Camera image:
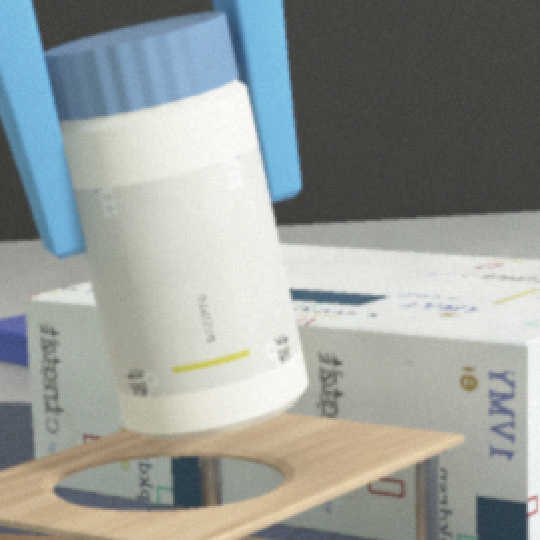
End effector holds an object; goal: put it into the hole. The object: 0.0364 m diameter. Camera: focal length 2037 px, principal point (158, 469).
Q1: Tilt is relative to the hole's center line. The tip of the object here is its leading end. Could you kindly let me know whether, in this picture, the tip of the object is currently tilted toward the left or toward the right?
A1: The tip is tilted toward the right.
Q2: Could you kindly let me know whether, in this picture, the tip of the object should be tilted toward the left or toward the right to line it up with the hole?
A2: The tip should be tilted toward the left.
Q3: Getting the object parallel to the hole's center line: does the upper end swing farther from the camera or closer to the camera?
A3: Farther
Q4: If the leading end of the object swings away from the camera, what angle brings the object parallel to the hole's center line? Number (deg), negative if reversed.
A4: -2.3
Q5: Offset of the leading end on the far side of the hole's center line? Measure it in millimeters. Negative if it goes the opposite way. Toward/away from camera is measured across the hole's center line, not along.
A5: 6.0
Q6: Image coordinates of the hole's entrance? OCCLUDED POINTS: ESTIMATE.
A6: (168, 476)
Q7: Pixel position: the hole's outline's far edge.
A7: (168, 448)
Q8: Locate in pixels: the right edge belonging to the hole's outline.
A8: (284, 471)
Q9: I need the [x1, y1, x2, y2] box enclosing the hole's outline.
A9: [52, 448, 284, 508]
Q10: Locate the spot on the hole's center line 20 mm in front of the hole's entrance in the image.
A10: (162, 374)
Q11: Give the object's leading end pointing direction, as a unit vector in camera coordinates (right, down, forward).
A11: [0.22, 0.93, 0.28]
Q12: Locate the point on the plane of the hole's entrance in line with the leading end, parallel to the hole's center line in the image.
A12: (220, 466)
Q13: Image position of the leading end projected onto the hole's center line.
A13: (165, 420)
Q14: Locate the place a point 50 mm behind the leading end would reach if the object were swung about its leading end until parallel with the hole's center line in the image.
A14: (206, 151)
